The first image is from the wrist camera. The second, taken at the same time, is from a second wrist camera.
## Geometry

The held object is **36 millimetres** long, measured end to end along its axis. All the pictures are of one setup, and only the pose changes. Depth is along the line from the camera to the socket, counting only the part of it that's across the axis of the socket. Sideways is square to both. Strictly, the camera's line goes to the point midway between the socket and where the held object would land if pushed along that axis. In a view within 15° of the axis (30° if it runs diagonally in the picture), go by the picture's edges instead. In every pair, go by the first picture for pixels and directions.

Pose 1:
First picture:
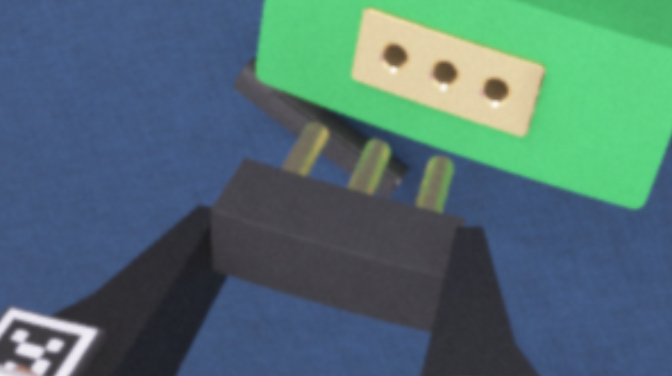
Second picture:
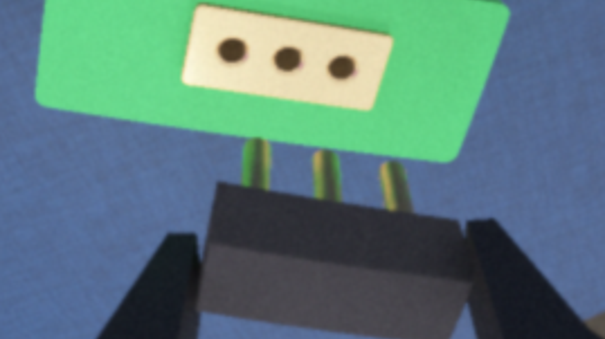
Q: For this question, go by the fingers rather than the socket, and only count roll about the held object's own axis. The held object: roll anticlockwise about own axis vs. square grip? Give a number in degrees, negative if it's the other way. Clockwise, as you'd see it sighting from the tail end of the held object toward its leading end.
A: -14
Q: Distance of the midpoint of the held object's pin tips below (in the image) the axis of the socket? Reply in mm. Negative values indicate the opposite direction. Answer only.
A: -0.5
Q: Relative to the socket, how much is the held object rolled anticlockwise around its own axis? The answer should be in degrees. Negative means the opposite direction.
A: 1
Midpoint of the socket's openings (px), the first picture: [444, 74]

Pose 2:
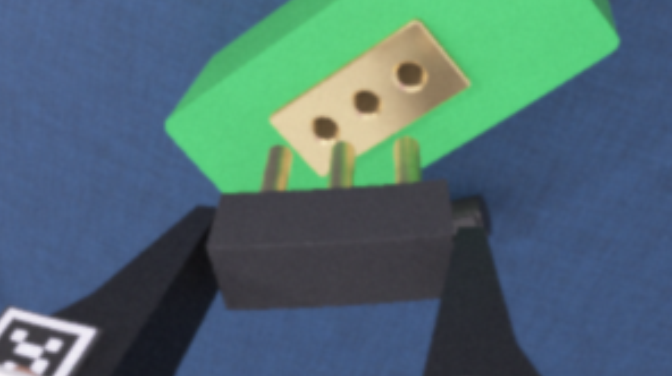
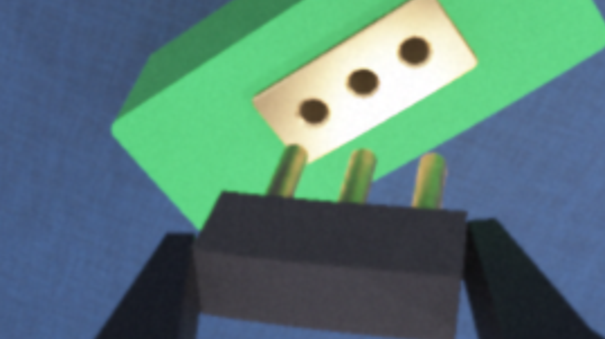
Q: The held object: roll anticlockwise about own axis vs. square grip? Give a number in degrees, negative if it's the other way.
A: 0
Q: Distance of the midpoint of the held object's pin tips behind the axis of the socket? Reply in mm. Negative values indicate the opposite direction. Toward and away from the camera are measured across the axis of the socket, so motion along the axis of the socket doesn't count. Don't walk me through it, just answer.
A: -2.5
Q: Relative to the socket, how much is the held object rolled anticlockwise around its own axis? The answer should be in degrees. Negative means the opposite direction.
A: -34
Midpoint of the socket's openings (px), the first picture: [365, 104]

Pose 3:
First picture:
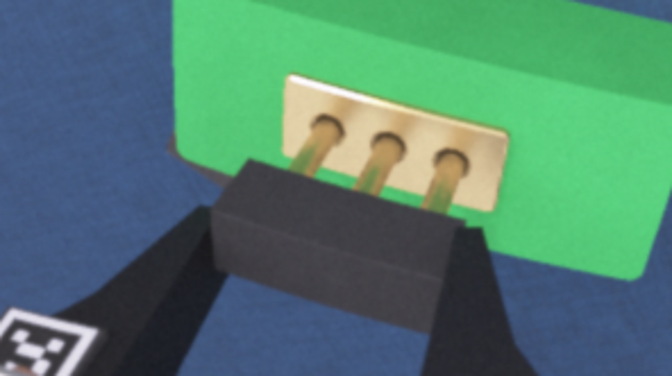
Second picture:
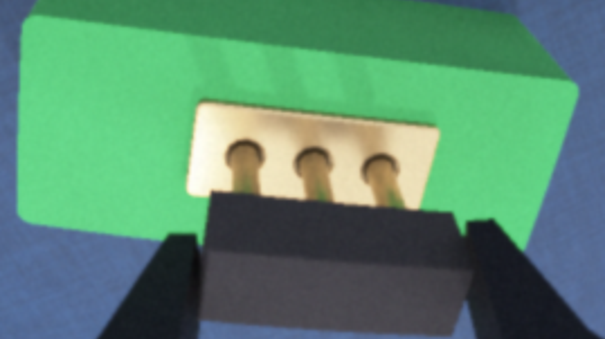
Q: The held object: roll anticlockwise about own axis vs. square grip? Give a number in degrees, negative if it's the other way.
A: -12
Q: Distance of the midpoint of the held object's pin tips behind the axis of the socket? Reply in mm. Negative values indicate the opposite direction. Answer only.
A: -0.1
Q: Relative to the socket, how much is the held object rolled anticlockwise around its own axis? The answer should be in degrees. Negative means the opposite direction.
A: 0
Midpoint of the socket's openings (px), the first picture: [388, 147]

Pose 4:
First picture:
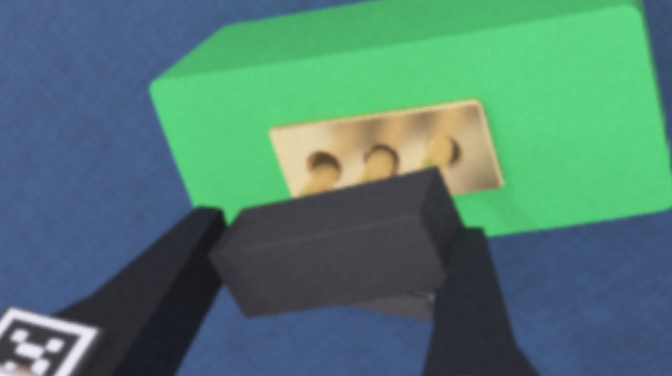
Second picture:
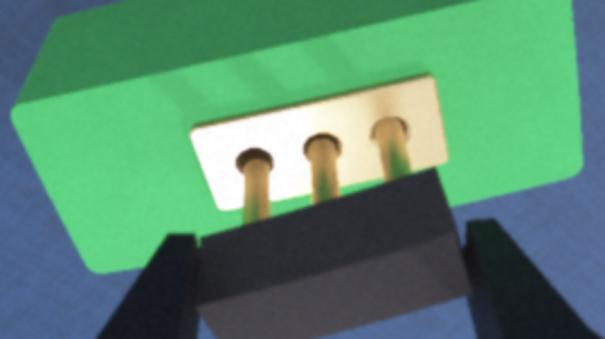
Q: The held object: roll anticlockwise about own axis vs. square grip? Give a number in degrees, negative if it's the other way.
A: 18
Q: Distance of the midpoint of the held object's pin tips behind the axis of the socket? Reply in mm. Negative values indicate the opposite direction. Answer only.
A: -0.1
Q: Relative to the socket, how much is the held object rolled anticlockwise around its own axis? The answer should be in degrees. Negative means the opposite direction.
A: 7
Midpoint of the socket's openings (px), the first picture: [382, 160]
